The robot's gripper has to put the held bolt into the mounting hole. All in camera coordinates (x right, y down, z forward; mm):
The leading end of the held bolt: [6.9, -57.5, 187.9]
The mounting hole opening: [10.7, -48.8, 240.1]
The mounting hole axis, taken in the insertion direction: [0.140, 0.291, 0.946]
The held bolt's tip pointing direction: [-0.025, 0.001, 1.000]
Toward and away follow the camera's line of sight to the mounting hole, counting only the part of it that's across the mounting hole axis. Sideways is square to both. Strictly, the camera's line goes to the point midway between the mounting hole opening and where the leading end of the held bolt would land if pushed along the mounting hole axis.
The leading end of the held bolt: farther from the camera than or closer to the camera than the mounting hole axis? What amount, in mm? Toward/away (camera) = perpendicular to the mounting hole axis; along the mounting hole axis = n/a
7.6 mm closer

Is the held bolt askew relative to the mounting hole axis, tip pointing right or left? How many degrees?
6° left

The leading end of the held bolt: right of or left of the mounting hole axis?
right

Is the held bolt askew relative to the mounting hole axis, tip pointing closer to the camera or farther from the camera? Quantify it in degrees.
18° farther
